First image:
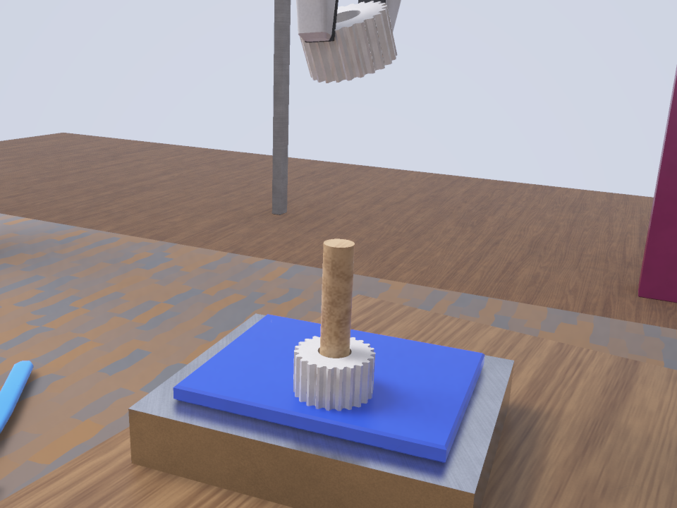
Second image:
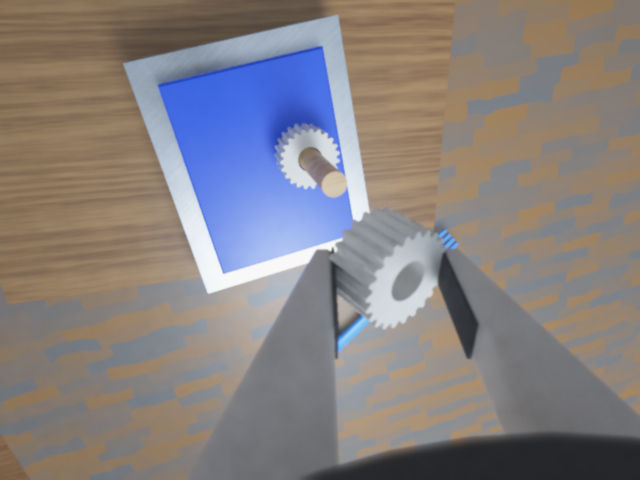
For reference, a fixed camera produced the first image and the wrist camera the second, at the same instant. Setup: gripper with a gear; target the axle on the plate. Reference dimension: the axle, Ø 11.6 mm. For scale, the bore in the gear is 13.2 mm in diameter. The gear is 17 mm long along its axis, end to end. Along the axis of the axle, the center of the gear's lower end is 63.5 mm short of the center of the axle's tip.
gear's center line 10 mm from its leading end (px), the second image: (390, 269)
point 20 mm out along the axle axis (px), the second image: (349, 199)
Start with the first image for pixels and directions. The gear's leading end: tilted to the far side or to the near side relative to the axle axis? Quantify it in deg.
16° to the far side
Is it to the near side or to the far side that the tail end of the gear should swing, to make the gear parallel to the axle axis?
far side
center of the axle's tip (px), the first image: (339, 243)
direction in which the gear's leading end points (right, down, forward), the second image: [-0.59, -0.43, 0.68]
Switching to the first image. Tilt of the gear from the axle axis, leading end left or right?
right
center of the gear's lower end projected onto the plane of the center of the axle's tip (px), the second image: (315, 190)
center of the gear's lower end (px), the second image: (367, 254)
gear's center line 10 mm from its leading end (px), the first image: (347, 37)
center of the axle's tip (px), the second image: (334, 184)
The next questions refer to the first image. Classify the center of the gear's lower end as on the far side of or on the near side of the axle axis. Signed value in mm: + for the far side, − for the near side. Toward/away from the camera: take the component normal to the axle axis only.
8.2
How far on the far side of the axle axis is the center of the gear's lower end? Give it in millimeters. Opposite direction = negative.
8.2
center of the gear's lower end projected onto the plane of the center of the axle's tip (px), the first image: (346, 237)
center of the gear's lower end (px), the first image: (353, 65)
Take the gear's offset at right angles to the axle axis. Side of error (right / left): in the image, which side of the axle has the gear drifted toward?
Right
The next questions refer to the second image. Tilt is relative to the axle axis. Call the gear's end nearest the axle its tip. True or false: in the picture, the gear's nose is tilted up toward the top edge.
True
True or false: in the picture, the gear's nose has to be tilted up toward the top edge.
False
